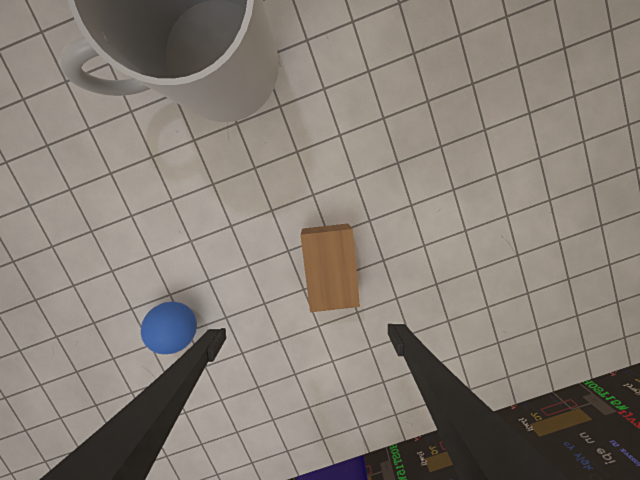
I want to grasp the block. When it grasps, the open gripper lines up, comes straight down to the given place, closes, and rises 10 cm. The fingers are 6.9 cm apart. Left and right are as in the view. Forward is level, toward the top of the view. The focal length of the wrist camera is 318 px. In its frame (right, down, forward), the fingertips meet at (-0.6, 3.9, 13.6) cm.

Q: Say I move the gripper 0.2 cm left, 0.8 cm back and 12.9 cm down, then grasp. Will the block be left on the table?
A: Yes

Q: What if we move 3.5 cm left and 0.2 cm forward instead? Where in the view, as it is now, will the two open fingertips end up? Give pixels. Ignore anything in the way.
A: (142, 330) and (304, 325)

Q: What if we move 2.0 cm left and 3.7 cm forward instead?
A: (170, 248) and (341, 244)

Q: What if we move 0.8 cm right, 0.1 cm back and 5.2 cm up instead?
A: (202, 426) and (459, 418)
